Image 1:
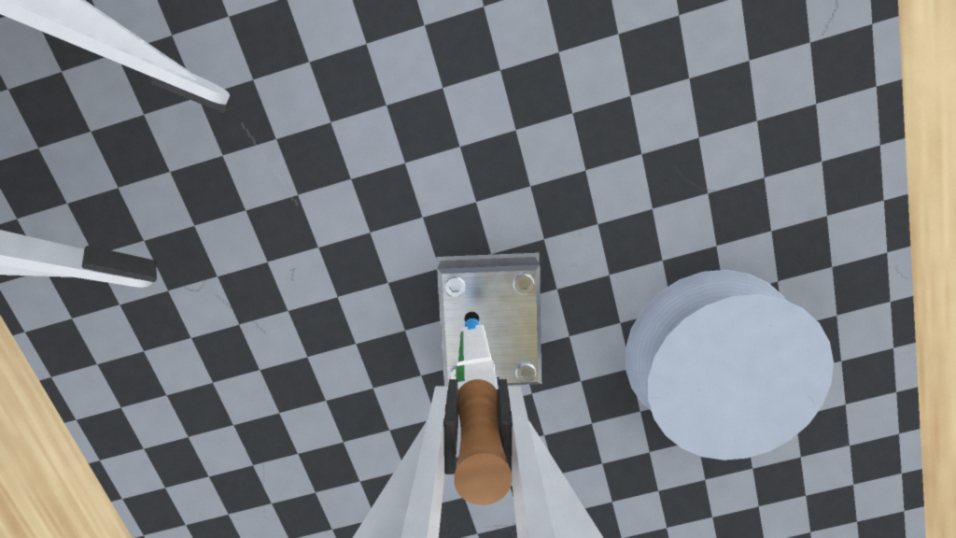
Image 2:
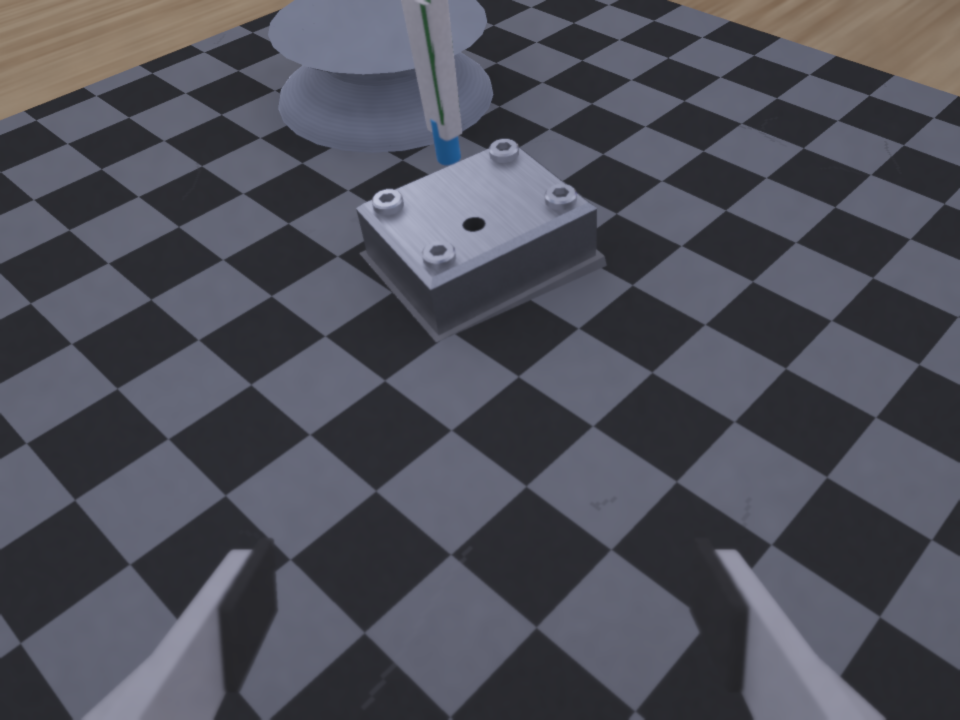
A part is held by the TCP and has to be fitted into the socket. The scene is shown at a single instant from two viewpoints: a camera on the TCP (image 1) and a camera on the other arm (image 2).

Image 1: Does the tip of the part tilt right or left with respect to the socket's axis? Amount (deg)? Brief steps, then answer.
Tip at (472, 325)
50 mm back along its center line: (477, 405)
If it were straight, that would be at (469, 408)
The difference has a component of 8.2 px right
At about 5.07 px/mm, that's 8.2 / 5.07 = 1.6 mm
Its rear end leans asin(1.6 / 50) = 2° that way, so its tip points left
Answer: Left, 2°
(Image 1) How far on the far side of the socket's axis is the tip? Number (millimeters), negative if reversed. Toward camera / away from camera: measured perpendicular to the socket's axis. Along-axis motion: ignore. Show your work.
Image 1: tip at (472, 325), socket at (471, 318)
Image 2: tip at (449, 158), socket at (473, 224)
Let g be the gap along the axis, d the offset away from image 1's camera, and s the offset to the right in image 1
s ≈ 0.2 mm
In image 1 it looks 2.0 mm out along the axis: 0.31 g + 0.95 d = 2.0
In image 2 it looks 12.9 mm out along the axis: 0.78 g + 0.25 d + 0.57 s = 12.9
Solving: g = 17.6 mm, d = -3.6 mm
Answer: -3.6
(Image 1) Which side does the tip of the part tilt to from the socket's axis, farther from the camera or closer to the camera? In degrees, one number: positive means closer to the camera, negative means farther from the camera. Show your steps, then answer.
If it were straight, the part would be seen about 19° from end-on
It's seen about 18° from end-on
Its rear end leans 19 - 18 = 1° closer to the camera, so its tip points farther from the camera
Answer: -1
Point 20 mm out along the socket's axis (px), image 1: (471, 340)
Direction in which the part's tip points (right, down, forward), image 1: [-0.03, -0.21, 0.98]
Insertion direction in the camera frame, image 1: [0.00, -0.22, 0.98]
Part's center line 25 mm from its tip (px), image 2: (429, 34)
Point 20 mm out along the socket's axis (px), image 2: (464, 142)
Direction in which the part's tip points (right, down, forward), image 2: [0.10, 0.68, 0.72]
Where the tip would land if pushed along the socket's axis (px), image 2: (458, 229)
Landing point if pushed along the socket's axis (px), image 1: (472, 308)
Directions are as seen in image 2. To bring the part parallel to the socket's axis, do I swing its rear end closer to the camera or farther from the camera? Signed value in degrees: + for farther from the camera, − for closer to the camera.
-1
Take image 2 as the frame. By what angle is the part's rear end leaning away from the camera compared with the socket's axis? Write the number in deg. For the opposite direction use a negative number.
1
